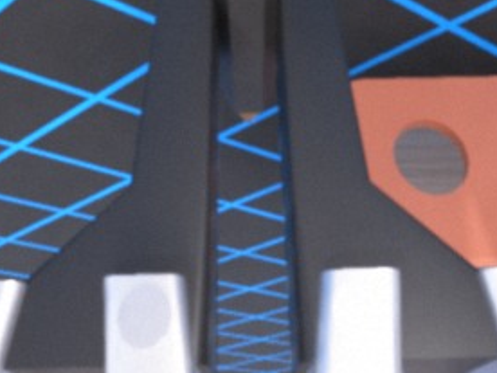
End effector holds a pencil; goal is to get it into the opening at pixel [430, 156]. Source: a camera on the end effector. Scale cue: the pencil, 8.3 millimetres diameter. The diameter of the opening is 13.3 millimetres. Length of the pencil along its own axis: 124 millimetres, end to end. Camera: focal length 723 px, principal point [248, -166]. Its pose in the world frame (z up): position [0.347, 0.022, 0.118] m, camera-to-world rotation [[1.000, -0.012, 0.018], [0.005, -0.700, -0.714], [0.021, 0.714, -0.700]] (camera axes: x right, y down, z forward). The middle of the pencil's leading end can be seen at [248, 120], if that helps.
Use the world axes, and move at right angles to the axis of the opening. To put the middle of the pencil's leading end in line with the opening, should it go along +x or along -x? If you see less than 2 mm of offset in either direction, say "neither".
+x

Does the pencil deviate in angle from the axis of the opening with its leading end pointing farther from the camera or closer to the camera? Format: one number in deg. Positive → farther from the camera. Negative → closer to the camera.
3

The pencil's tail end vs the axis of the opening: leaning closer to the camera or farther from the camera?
Closer

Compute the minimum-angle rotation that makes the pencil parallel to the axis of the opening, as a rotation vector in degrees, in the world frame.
[-3, 0, -1]

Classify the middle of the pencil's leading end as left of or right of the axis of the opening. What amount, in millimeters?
Left, 31 mm

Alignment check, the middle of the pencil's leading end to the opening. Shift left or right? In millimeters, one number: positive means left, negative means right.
-31

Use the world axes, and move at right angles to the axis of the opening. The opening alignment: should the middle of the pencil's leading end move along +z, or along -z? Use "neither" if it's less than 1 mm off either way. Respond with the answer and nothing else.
+z

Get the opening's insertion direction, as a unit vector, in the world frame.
[0.00, -1.00, 0.00]
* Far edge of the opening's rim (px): [436, 121]
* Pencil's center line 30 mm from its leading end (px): [247, 40]
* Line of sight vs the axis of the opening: 24°
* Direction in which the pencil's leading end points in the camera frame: [0.01, 0.66, 0.75]
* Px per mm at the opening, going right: 5.9
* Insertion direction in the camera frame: [0.00, 0.70, 0.71]
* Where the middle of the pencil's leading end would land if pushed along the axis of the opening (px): [248, 149]
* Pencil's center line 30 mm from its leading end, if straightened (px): [249, 29]
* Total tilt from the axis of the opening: 3°
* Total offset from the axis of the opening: 33 mm
